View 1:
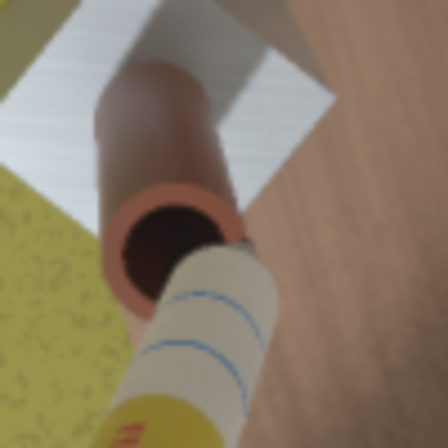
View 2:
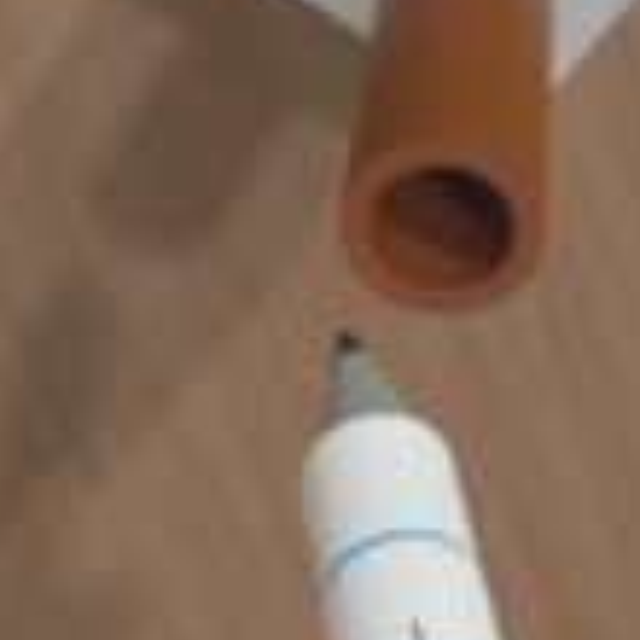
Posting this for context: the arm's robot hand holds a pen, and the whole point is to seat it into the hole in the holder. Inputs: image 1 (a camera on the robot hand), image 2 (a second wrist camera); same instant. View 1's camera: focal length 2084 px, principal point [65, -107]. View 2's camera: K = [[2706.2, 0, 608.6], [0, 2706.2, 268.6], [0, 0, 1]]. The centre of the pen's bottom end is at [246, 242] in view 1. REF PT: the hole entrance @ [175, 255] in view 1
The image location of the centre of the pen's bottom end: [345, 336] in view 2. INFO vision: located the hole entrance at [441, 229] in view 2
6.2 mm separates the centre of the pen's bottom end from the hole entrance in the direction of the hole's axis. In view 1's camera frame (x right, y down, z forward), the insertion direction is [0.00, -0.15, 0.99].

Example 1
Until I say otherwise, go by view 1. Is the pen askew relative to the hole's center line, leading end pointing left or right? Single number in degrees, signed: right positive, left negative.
12
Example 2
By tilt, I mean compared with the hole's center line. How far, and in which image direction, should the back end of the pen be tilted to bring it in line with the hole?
12° to the right
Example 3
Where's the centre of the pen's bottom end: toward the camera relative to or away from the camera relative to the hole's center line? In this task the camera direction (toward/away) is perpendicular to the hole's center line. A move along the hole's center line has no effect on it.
Toward
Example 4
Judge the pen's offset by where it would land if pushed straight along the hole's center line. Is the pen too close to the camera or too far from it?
Too close
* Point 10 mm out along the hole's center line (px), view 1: [181, 298]
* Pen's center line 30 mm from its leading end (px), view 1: [186, 392]
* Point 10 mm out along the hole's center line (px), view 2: [431, 327]
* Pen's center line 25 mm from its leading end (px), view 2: [409, 624]
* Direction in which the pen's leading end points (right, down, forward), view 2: [-0.20, -0.52, 0.83]
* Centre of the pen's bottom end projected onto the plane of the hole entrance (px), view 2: [355, 275]
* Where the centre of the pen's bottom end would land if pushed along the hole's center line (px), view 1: [239, 217]
